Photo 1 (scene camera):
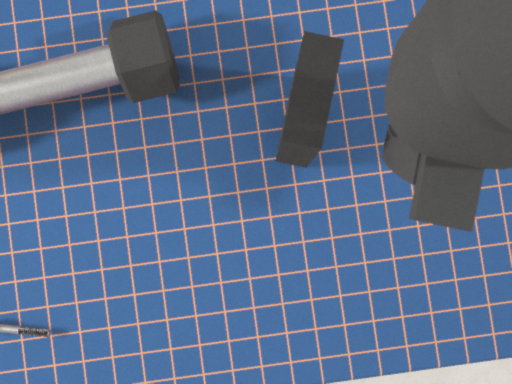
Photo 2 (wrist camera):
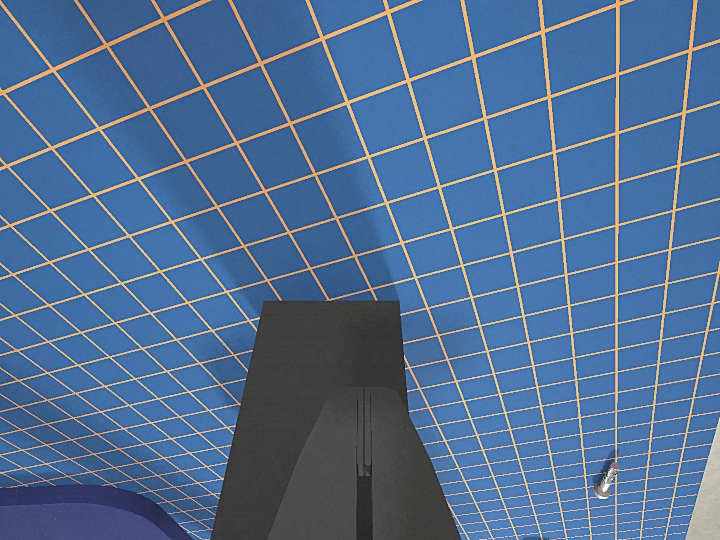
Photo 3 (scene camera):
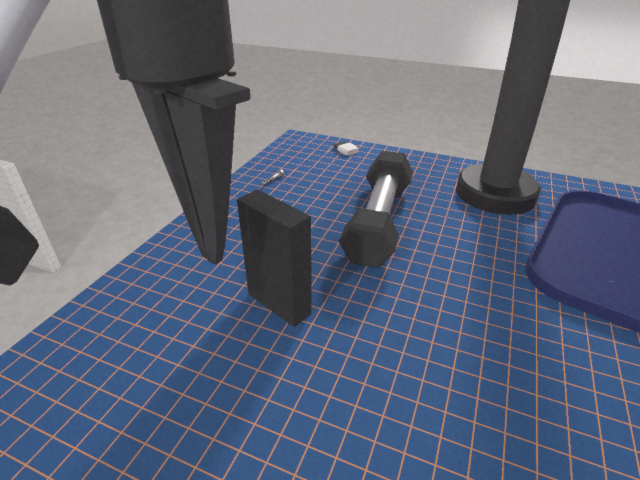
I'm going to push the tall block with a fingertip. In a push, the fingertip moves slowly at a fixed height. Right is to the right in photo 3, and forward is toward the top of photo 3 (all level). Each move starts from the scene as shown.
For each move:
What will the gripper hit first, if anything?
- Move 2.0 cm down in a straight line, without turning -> Nothing
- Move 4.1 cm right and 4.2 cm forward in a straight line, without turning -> The tall block
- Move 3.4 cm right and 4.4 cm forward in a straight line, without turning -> The tall block
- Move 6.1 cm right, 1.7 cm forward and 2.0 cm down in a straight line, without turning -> The tall block
